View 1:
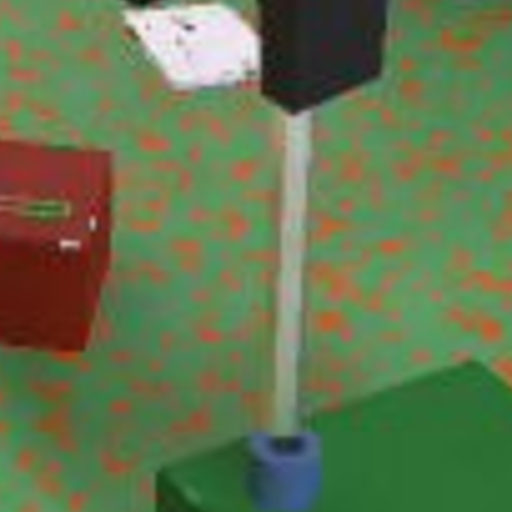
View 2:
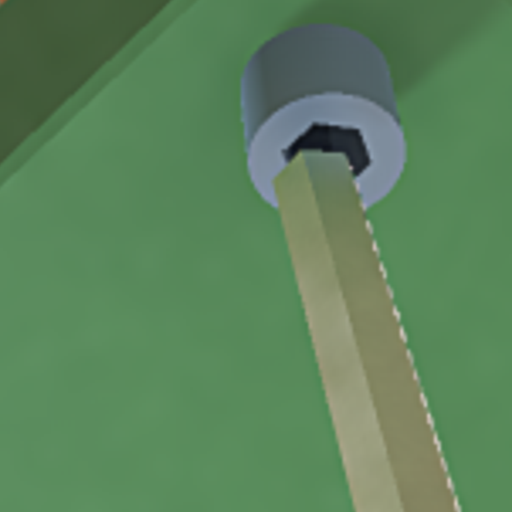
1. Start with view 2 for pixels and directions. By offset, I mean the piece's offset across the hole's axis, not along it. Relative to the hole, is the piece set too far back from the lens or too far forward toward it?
Too far forward toward the lens, 0.8 mm.
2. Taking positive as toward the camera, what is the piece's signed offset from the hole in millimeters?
+0.8 mm
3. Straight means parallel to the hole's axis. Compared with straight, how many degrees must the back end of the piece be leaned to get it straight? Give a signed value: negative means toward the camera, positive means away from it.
+3°
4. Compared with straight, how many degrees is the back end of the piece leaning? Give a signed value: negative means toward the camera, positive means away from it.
-3°
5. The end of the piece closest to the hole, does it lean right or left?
It leans left.
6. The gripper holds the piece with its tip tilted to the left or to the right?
The tip is tilted to the left.
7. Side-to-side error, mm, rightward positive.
-1.0 mm
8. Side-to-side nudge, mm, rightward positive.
1.0 mm
